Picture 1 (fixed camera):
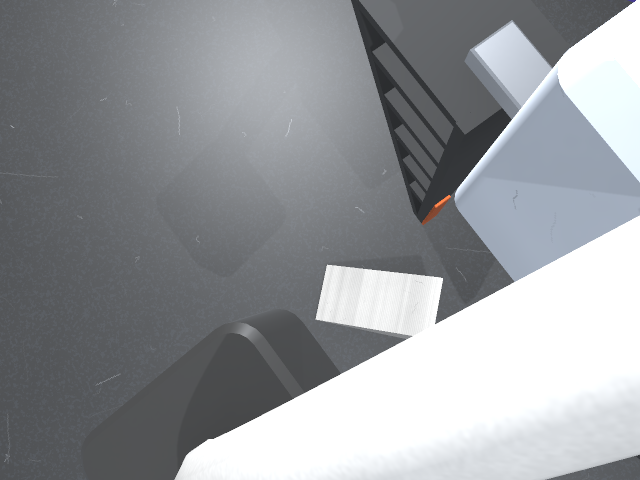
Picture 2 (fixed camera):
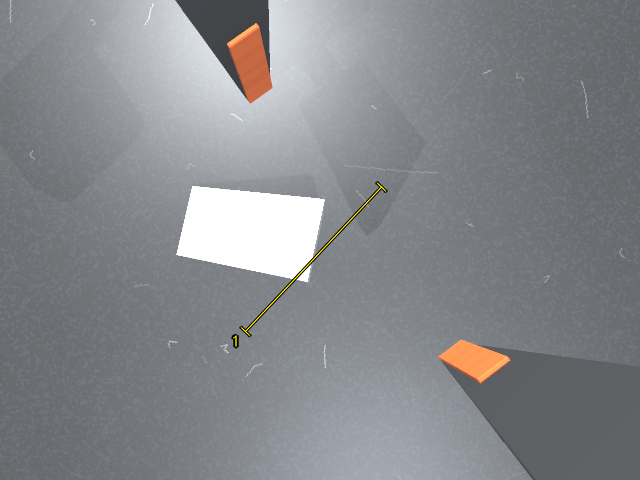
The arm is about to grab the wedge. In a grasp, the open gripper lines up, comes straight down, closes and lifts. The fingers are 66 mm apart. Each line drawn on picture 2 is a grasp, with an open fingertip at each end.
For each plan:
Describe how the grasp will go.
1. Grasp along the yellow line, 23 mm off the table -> It slips out as the fingers close.
